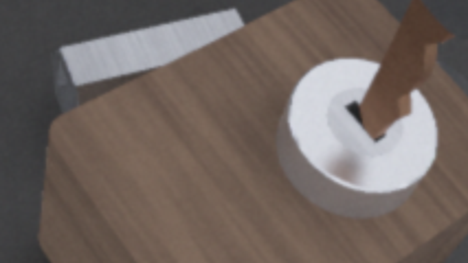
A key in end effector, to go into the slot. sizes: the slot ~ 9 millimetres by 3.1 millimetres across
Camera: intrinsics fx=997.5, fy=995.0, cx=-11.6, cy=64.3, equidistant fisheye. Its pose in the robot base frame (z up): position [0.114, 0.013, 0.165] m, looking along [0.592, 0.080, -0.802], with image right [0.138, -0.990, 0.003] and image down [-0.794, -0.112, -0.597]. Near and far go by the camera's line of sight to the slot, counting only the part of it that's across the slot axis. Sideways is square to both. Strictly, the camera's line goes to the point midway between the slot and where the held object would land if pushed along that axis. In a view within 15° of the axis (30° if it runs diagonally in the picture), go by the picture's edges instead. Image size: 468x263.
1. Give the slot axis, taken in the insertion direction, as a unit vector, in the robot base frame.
[0.00, 0.00, -1.00]
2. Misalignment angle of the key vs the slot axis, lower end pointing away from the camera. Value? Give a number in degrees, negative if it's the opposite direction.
0
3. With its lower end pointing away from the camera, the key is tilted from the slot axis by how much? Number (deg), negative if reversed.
0
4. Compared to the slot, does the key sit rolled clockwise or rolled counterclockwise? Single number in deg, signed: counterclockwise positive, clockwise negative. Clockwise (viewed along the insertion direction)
-5
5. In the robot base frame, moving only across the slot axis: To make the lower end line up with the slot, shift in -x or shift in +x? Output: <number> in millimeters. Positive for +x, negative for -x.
5.7
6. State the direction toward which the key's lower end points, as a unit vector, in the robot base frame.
[0.00, 0.00, -1.00]
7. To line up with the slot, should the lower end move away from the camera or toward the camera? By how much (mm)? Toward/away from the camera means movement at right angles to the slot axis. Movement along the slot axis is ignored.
Away, 5.3 mm
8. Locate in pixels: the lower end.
(374,131)
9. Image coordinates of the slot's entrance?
(365,121)
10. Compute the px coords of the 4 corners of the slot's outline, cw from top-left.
(343,106), (355,99), (387,135), (375,143)
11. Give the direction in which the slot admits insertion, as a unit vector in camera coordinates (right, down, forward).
[0.00, 0.60, 0.80]
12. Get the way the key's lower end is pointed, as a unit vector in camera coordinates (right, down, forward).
[0.00, 0.60, 0.80]
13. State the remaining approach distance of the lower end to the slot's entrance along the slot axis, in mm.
5.5 mm
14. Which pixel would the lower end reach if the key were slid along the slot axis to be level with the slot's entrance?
(364,148)
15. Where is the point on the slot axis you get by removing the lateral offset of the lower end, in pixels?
(374,104)
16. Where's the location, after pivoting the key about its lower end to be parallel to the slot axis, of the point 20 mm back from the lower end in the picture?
(412,61)
